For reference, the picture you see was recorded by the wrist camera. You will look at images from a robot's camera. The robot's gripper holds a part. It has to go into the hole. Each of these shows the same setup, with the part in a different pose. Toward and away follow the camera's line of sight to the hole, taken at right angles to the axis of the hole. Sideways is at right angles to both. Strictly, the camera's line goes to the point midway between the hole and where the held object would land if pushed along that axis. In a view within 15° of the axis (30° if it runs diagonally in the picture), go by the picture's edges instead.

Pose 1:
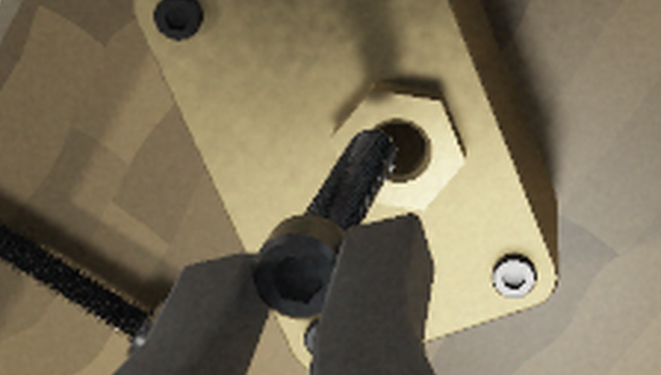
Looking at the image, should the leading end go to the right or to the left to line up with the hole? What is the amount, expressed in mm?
Right, 2.9 mm

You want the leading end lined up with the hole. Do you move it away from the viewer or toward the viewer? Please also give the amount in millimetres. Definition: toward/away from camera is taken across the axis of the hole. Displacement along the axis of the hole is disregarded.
Away, 2.9 mm

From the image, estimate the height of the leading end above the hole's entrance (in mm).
9.6 mm

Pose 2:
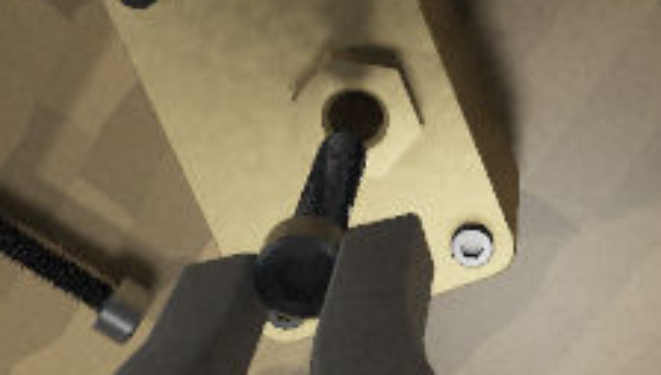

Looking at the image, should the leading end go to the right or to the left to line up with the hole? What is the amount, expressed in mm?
0.0 mm

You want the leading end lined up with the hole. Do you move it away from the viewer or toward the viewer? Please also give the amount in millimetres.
0.0 mm

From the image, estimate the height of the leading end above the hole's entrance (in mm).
12.4 mm

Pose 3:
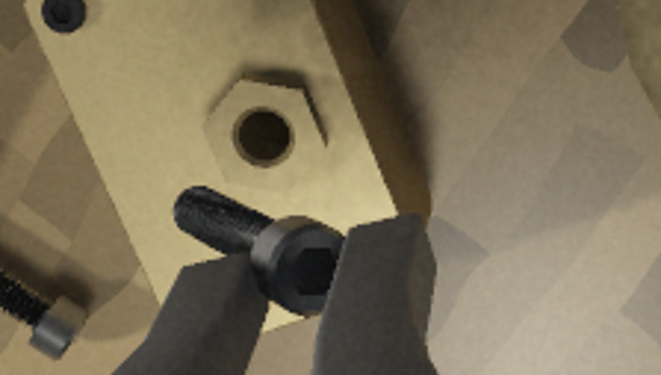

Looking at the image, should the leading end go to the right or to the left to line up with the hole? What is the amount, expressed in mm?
Right, 2.2 mm

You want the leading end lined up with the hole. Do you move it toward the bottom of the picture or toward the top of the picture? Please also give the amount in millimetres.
0.0 mm

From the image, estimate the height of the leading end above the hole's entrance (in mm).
30.7 mm

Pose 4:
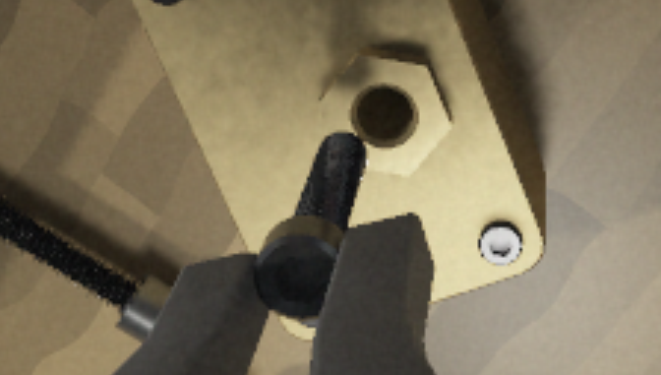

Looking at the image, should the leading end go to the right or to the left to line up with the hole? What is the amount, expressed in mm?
Right, 3.3 mm

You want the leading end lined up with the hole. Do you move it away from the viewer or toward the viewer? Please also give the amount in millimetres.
Toward, 1.8 mm

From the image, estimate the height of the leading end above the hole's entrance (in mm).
11.7 mm

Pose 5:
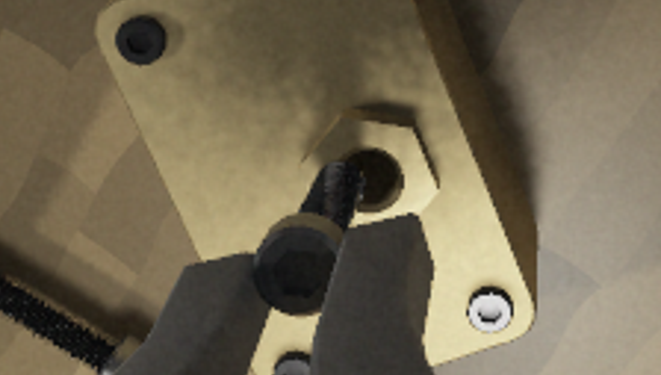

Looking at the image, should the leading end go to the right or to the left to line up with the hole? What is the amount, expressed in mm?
Right, 3.0 mm

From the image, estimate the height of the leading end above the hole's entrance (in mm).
1.5 mm

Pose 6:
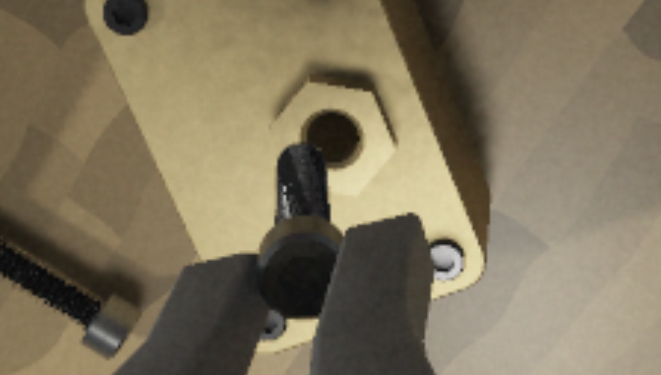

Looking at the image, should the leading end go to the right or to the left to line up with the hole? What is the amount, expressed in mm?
Right, 2.4 mm

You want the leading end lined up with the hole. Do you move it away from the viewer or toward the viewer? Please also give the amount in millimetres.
Away, 3.6 mm

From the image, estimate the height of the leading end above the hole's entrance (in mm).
22.4 mm

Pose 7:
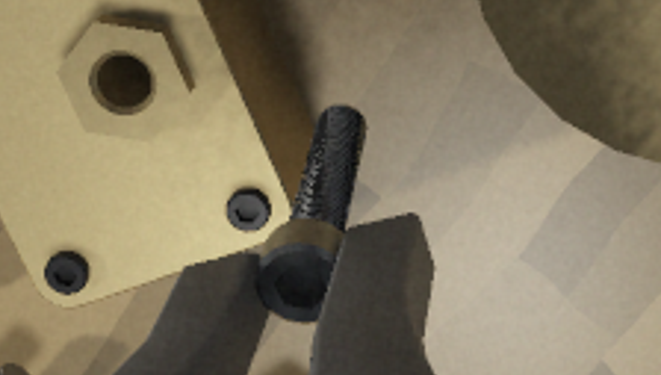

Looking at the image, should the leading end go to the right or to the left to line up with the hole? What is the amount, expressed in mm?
Left, 25.2 mm

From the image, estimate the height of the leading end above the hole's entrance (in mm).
14.6 mm

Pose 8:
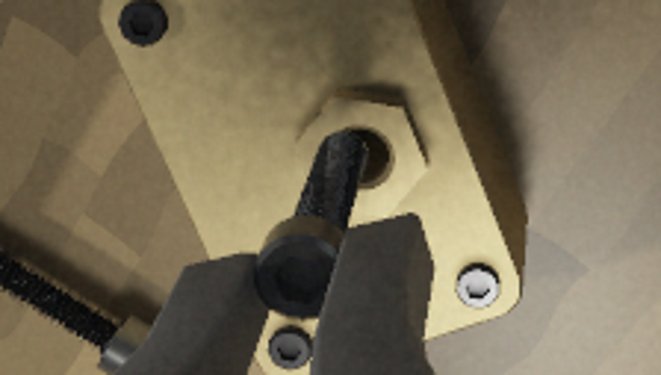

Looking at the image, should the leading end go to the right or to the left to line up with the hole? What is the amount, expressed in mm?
Right, 2.1 mm

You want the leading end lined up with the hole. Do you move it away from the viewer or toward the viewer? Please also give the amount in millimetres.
Away, 3.3 mm

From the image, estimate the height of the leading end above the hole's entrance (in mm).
9.6 mm
